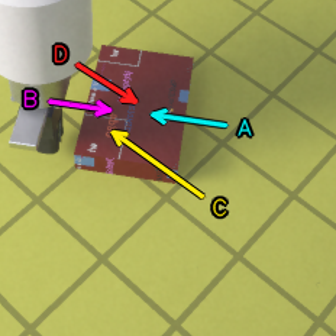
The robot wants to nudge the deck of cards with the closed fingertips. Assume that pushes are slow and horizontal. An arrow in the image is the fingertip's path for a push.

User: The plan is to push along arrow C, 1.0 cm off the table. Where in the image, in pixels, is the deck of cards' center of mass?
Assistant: [136, 110]

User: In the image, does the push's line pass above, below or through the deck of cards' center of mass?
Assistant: Below it

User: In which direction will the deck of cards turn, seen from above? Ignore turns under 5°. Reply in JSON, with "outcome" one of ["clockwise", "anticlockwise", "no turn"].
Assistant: {"outcome": "clockwise"}
